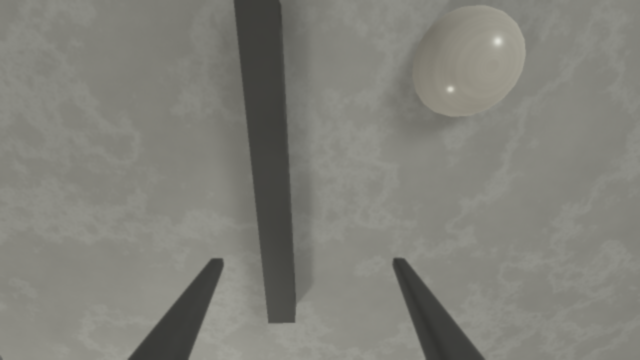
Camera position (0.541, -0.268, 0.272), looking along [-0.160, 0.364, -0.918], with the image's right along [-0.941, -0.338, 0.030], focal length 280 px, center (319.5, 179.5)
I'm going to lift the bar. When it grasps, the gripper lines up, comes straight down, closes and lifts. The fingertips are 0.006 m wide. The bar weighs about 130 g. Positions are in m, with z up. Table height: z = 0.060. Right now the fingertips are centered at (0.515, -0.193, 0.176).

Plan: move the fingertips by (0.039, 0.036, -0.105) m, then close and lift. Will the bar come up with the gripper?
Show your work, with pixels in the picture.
Open fingertips: (203, 195) and (294, 196)
Their height above the table: 0.011 m
Way in: clear.
The fingers overlap it by 0.011 m from their tips.
Width at the pads: 0.025 m
Once gripped, the pads press on it head-on.
Weight: about 130 g
Center of mass: (273, 193), 0.002 m horizontally from the middle of where it's gripped
The pads can hold that.
Answer: Yes

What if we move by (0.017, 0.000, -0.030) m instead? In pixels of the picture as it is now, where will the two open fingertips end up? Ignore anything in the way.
(207, 215) and (347, 215)

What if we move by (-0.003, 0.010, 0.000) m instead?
(225, 280) and (388, 279)

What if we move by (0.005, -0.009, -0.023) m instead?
(231, 213) and (379, 214)

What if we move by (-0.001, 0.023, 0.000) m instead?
(214, 300) and (372, 299)

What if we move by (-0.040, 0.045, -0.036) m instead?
(288, 294) and (403, 293)

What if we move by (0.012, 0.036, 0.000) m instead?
(180, 314) and (336, 312)

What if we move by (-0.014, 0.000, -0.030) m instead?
(267, 231) and (401, 231)
